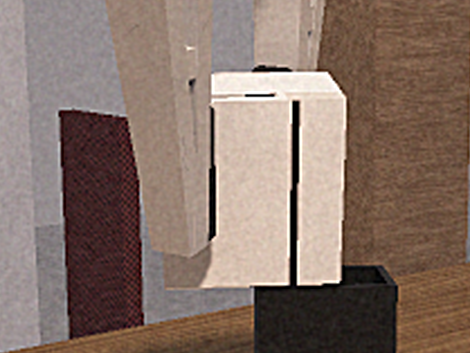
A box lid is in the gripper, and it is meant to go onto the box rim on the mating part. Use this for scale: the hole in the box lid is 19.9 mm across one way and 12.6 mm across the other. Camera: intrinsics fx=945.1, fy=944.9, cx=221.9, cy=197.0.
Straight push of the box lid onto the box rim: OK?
No. Swing the box lid's tail end 10° away from the camera, pivoting on its leading end. Turn it 2° clockwise, as seen from its tail end. Move the box lid 10.6 mm right. Then slide it straight on.

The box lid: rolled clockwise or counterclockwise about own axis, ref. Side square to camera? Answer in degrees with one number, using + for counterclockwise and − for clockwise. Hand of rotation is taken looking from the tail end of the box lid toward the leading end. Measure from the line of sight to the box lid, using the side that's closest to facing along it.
5

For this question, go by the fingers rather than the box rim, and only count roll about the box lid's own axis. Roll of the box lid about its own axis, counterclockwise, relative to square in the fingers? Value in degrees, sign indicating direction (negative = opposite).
30
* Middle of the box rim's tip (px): (322, 275)
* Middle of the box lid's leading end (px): (247, 263)
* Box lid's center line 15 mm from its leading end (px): (247, 162)
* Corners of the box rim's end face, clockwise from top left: (253, 266), (382, 265), (397, 285), (257, 287)
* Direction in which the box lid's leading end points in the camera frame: [0.01, 0.94, 0.34]
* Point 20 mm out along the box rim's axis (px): (324, 133)
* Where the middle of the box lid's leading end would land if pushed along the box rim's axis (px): (247, 274)
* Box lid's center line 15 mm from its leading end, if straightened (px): (247, 158)
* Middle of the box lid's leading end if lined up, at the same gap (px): (322, 264)
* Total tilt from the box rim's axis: 10°
